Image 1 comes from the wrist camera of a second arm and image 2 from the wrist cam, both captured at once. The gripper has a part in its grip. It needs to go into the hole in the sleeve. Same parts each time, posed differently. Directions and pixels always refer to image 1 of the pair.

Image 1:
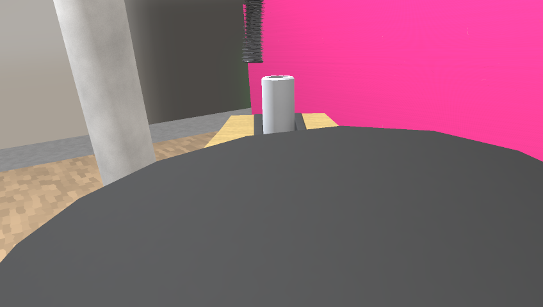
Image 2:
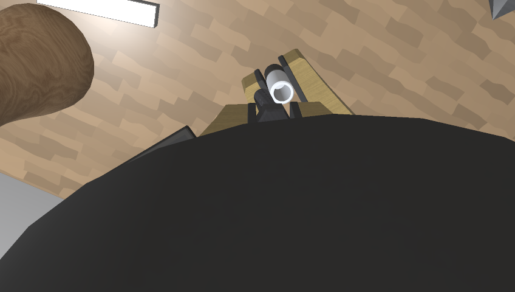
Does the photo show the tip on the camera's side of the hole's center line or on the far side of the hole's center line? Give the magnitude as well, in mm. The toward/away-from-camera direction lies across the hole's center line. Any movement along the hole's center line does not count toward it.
far side, 3.6 mm
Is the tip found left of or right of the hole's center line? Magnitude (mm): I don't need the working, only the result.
left, 6.6 mm

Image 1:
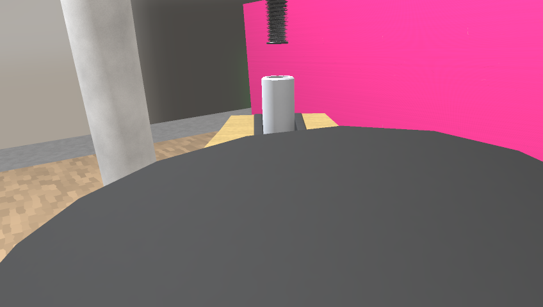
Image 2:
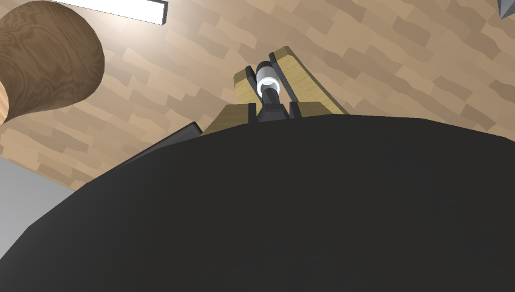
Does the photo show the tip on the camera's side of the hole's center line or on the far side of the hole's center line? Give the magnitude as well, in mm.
0.0 mm
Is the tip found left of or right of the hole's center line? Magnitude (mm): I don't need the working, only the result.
0.0 mm

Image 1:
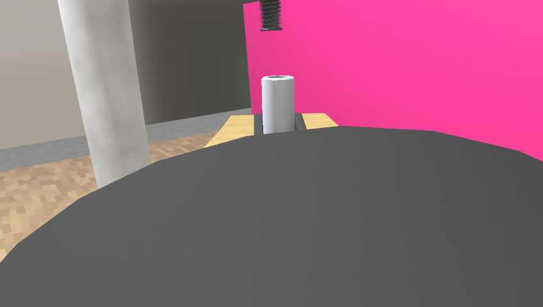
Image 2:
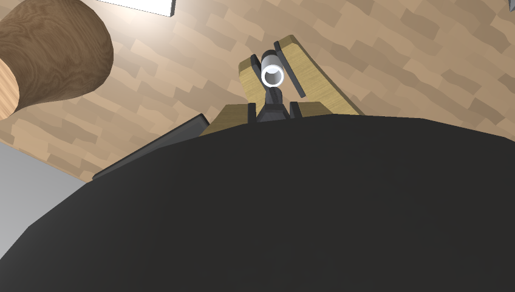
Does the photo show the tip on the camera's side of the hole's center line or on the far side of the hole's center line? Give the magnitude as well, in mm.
camera's side, 2.8 mm
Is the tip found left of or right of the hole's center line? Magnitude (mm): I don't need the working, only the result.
left, 1.5 mm

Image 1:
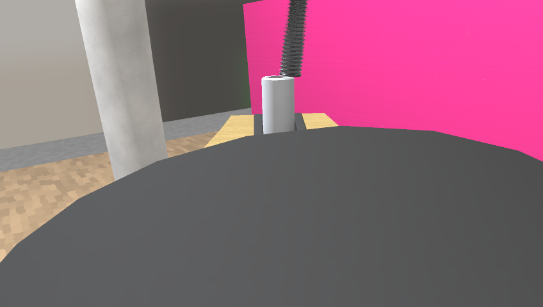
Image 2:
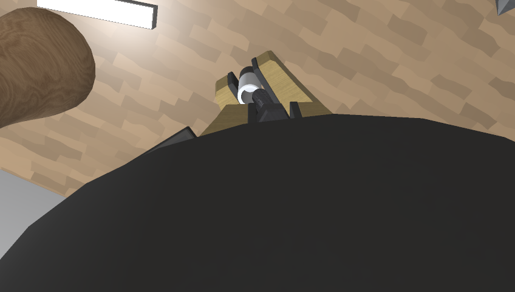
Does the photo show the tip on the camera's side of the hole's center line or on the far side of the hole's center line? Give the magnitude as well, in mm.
camera's side, 1.3 mm
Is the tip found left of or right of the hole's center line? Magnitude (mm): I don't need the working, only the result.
right, 3.2 mm

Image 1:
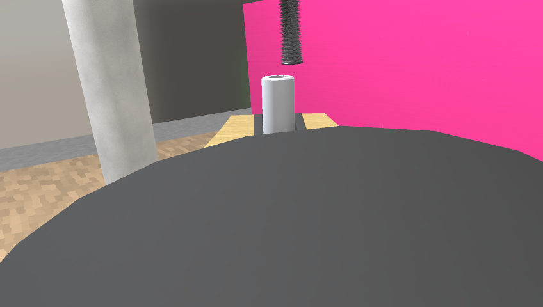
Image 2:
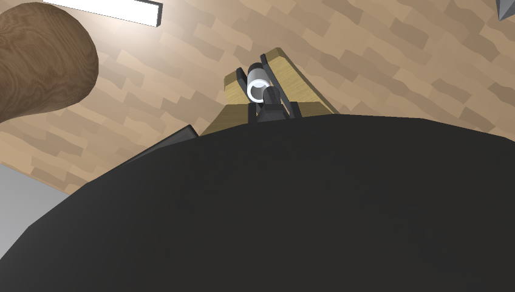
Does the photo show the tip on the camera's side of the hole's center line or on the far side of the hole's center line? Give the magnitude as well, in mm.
camera's side, 1.7 mm
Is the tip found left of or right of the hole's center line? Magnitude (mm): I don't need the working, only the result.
right, 3.8 mm
